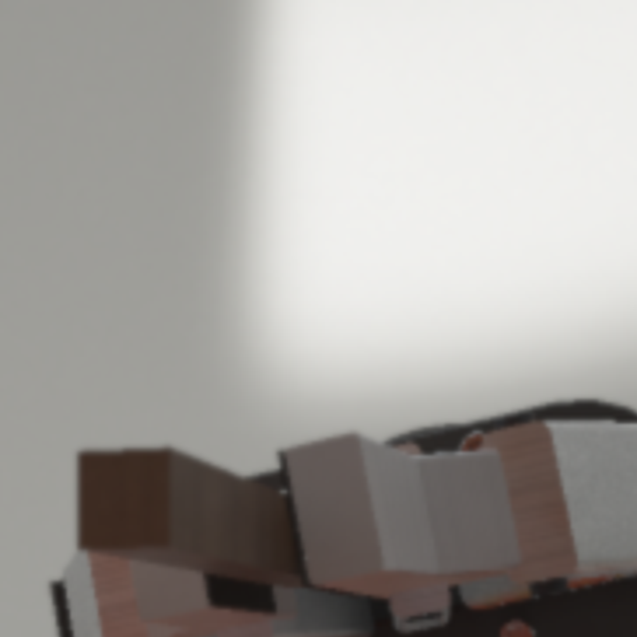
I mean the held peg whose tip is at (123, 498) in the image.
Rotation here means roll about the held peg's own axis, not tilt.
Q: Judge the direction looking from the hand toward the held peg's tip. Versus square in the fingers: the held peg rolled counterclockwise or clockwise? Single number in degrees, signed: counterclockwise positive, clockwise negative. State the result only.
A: +11
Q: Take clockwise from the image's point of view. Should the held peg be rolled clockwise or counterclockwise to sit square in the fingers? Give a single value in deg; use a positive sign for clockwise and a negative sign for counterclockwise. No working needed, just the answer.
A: -11
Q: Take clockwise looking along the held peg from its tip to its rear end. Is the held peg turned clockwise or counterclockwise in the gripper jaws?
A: Clockwise
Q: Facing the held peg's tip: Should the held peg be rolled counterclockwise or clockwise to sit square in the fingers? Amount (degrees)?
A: 11 deg counterclockwise
